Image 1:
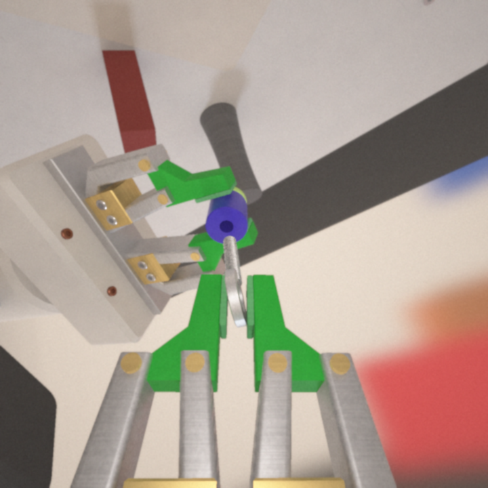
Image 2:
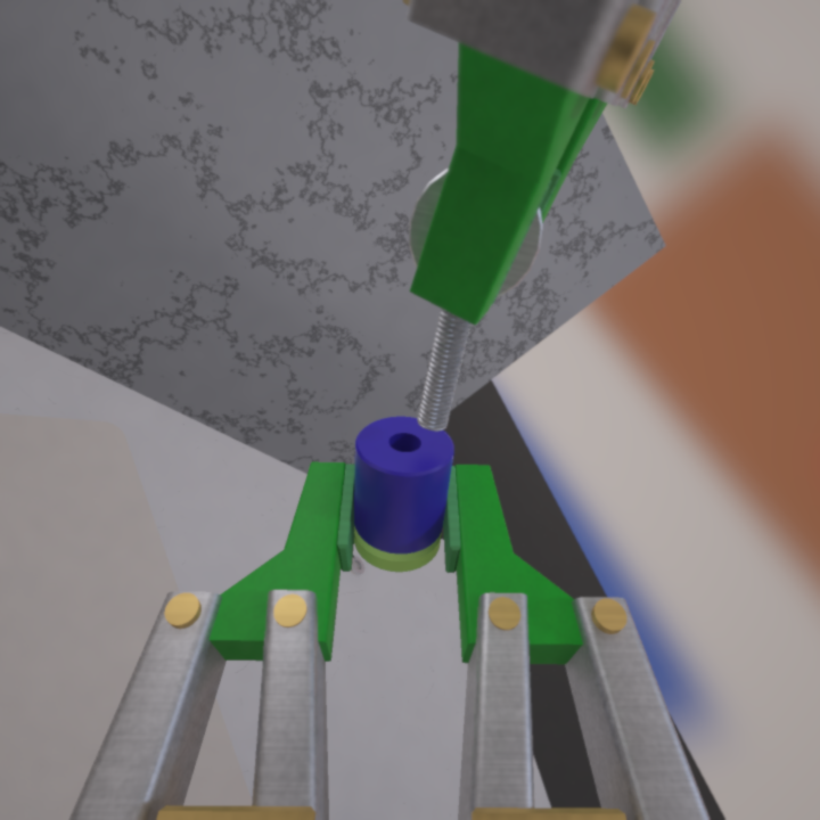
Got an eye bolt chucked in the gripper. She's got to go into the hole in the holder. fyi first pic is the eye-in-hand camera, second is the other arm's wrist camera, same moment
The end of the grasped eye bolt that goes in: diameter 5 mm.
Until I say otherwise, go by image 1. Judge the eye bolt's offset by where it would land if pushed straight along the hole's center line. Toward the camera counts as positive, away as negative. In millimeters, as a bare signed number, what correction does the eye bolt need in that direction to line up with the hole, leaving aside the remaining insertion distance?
4
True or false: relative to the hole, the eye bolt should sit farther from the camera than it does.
False
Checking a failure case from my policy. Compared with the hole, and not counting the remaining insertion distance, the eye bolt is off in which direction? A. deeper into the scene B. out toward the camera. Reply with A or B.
A
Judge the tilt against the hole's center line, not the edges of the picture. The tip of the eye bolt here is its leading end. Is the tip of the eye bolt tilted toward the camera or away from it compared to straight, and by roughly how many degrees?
Toward the camera, 4°
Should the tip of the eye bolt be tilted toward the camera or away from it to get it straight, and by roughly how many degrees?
Away from the camera, 4°
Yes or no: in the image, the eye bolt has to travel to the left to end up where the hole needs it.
Yes
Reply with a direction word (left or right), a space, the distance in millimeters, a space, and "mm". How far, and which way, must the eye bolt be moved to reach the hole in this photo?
left 2 mm
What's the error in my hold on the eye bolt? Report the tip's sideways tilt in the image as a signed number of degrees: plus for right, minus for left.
-6°
